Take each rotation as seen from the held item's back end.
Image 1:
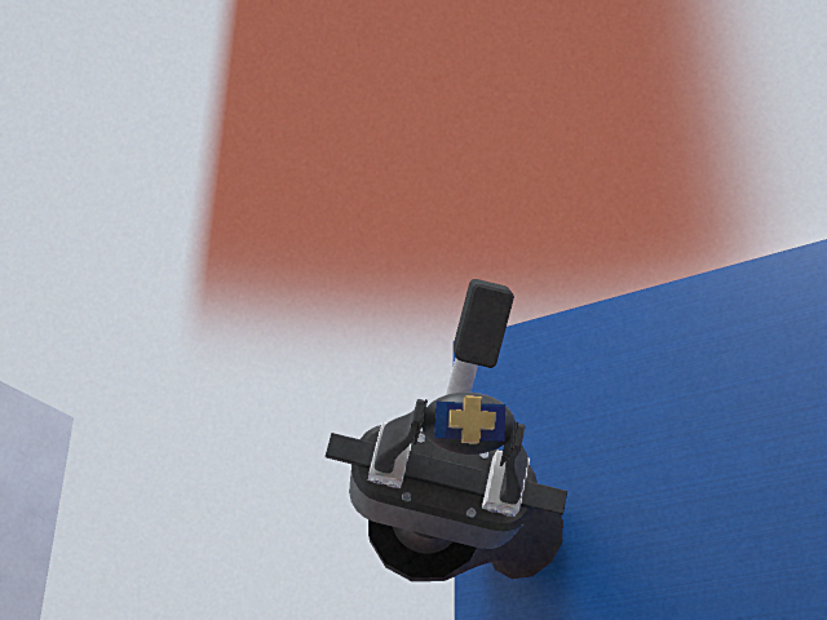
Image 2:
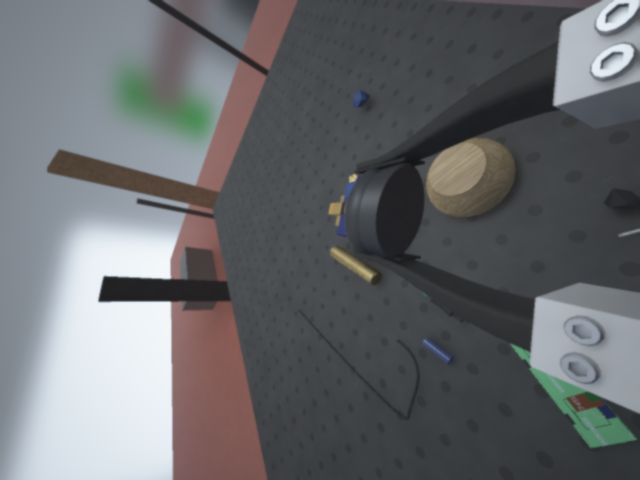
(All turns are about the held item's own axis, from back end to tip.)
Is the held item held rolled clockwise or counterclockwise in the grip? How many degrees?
clockwise, 11 deg
